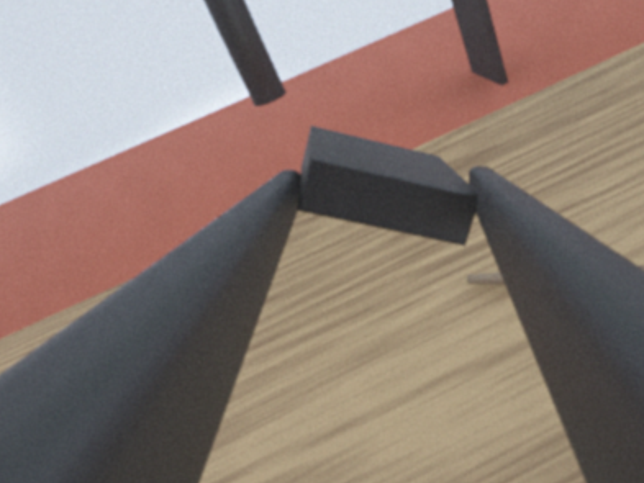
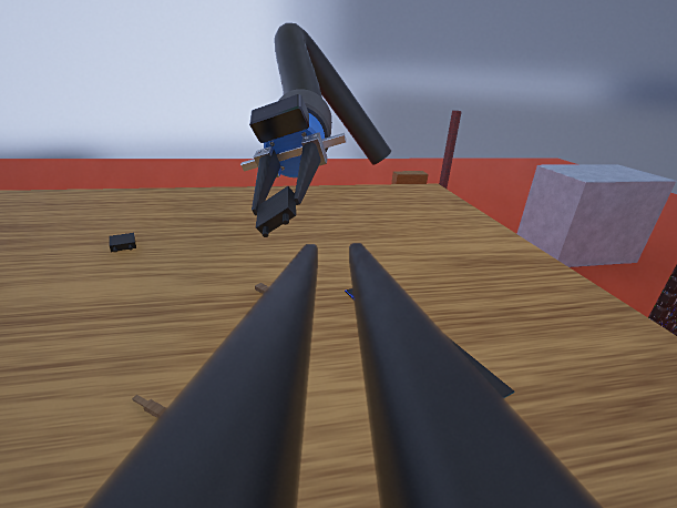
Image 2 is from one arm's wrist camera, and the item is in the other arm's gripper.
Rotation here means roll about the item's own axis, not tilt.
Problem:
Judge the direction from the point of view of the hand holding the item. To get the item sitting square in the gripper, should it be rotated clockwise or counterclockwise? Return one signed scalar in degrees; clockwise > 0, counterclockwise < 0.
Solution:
-16

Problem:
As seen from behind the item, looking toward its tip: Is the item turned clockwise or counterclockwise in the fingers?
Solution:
Clockwise

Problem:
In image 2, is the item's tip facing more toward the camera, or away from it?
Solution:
Toward
